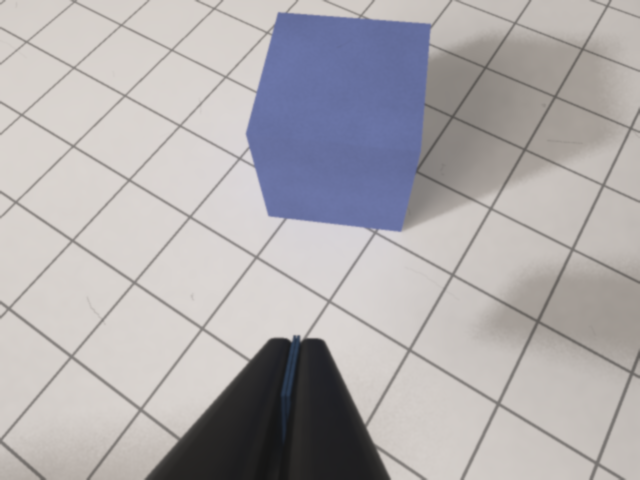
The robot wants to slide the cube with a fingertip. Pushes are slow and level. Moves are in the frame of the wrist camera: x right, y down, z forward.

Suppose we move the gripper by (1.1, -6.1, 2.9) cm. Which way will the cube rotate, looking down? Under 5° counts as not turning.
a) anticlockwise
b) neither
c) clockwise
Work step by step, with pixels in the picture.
The push goes from (297, 368) to (338, 130).
In the picture, it goes mostly up.
The center of mass is at (342, 128). Projected to the push's height, it's at (343, 96).
The push's line passes through the center of mass.
Pushing up, through the center of mass, slides it with almost no turn.
Answer: b

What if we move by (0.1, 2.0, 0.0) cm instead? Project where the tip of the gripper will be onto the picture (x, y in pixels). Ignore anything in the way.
(302, 454)
